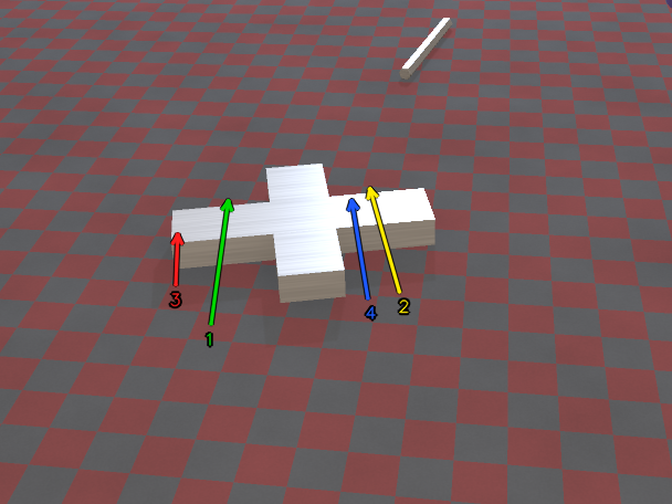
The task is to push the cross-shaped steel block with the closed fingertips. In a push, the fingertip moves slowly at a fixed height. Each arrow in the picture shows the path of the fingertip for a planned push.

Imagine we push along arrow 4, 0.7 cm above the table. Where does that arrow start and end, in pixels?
From [367, 298] to [351, 200]

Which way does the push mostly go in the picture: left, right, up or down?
up

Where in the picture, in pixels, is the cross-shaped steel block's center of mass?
[302, 227]

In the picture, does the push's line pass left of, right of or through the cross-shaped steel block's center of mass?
Right of it

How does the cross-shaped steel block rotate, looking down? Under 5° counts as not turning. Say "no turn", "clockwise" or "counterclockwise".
counterclockwise
